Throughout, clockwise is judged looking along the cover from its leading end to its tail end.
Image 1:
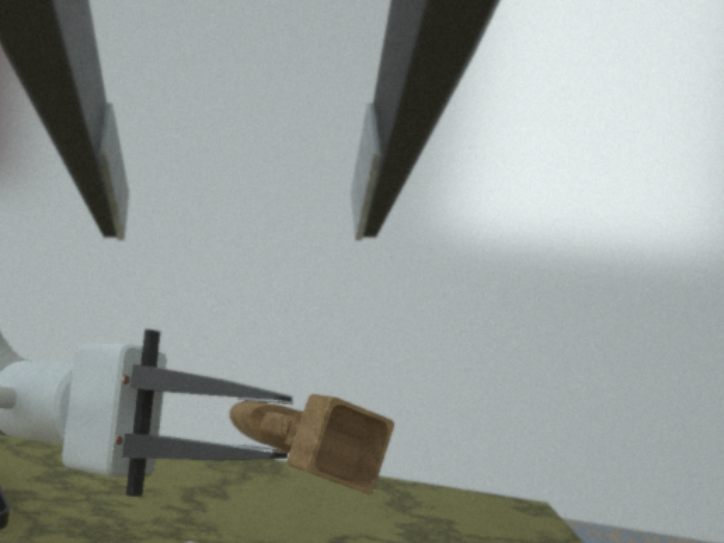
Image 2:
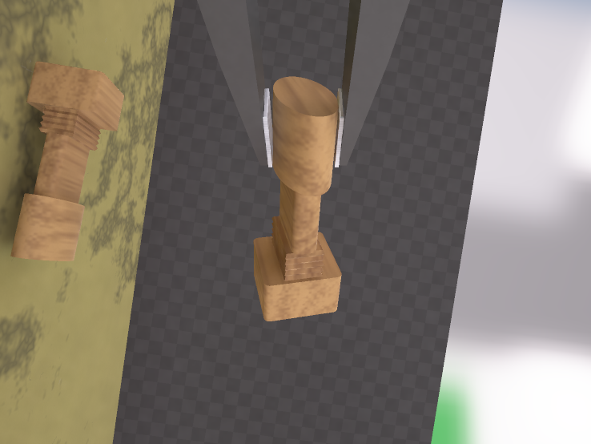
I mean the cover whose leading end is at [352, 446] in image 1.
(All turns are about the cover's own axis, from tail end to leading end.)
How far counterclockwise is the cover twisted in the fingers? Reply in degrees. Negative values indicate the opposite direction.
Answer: -14

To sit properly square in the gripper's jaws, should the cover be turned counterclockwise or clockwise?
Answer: counterclockwise
